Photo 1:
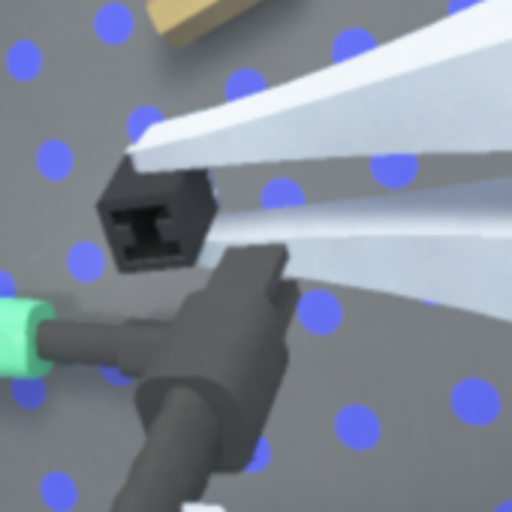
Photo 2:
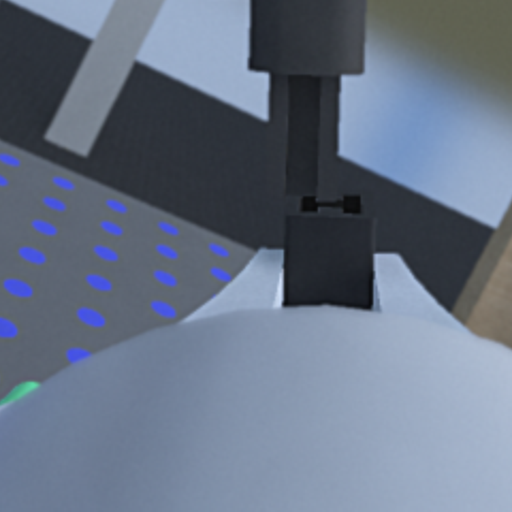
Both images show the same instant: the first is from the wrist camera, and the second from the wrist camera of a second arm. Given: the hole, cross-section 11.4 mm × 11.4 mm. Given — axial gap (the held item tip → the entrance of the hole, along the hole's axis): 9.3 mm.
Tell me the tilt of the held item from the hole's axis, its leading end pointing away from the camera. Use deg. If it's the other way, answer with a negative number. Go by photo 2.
-5
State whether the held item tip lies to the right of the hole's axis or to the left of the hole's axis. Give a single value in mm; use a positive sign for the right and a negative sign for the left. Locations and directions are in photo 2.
-5.1
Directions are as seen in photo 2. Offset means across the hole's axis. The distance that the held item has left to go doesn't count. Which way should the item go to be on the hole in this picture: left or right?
right
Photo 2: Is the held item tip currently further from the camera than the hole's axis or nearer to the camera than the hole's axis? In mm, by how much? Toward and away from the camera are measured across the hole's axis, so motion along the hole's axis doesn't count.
23.7 mm nearer
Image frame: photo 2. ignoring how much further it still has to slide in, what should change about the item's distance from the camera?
make it farther
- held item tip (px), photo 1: (264,269)
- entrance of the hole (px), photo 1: (145,234)
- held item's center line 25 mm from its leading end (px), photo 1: (225,354)
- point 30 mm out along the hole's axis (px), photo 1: (100,326)
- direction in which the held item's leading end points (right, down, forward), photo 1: [0.39, -0.45, 0.81]
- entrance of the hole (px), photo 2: (330,202)
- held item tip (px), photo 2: (302,192)
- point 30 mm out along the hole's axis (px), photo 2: (336,44)
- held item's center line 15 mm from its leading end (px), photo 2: (305,98)
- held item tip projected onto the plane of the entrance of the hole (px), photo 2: (300,248)
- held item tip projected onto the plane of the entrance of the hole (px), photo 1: (273,242)
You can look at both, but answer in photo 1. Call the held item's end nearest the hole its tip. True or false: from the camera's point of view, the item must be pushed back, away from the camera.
True
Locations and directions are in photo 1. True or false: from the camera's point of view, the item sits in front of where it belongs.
True
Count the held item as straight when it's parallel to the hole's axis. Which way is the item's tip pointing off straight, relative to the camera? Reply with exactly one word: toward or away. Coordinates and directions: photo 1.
toward
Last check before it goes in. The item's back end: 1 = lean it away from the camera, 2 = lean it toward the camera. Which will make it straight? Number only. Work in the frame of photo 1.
2
